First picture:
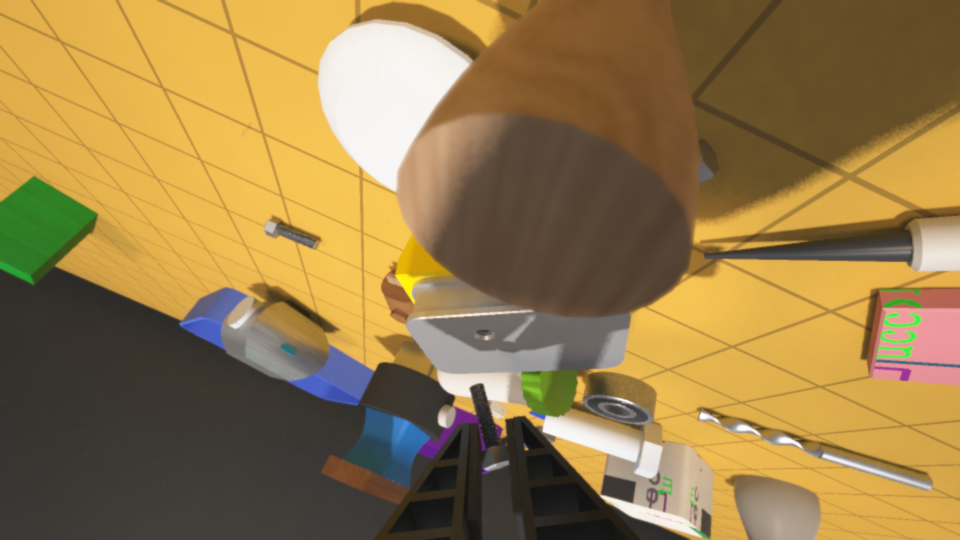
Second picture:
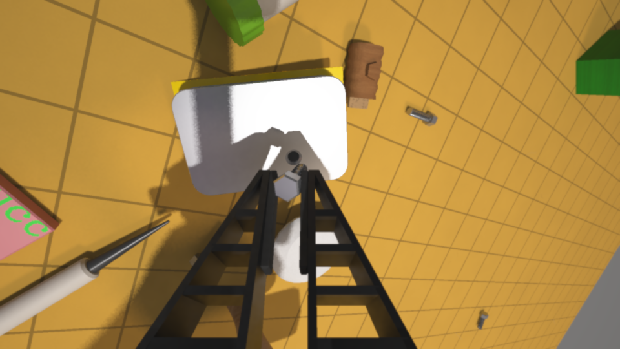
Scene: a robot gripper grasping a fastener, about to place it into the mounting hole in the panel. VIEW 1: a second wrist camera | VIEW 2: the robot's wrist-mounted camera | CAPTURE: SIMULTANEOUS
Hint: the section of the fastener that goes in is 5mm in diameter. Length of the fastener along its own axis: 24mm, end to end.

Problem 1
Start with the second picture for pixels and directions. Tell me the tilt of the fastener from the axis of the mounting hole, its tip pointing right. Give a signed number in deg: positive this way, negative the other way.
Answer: 16

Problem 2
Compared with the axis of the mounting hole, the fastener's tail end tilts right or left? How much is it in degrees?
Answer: 16° left

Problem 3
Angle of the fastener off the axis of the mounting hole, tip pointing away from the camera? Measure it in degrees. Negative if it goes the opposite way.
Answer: 10

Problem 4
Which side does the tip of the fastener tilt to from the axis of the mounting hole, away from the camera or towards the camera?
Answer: Away

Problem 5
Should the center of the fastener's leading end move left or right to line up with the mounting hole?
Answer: Left

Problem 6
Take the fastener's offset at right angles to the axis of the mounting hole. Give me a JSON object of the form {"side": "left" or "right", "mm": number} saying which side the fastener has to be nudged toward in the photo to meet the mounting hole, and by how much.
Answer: {"side": "left", "mm": 2.0}
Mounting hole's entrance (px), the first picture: (484, 334)
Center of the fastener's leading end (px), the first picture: (476, 385)
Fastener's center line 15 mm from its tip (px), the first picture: (490, 435)
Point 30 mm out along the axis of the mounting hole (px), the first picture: (480, 429)
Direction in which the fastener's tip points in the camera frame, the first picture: [-0.27, -0.81, 0.51]
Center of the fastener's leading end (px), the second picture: (301, 169)
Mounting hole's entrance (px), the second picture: (293, 157)
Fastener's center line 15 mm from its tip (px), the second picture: (292, 180)
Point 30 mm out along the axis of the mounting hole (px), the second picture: (300, 184)
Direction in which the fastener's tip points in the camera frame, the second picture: [0.18, -0.27, 0.95]
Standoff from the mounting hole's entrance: 0.0170 m
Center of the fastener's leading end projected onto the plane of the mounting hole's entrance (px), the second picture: (297, 156)
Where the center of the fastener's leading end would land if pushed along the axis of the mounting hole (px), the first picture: (478, 335)
